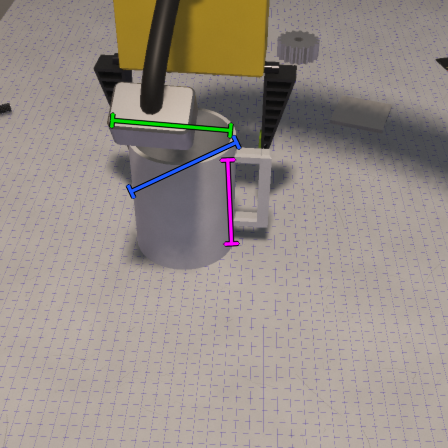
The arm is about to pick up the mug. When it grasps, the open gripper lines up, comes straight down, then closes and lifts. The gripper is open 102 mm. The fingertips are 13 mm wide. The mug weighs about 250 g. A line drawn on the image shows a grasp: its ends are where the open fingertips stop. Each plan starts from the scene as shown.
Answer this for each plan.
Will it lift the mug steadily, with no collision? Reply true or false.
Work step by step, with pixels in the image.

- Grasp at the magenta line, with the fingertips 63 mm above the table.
Open fingertips: [227, 160] and [231, 243]
Way in: a finger hits the mug at [223, 119].
Answer: false

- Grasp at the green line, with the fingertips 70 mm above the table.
Open fingertips: [112, 120] and [230, 130]
Way in: clear.
Between the pads: nothing. They close 13 mm to the side of it.
Answer: false
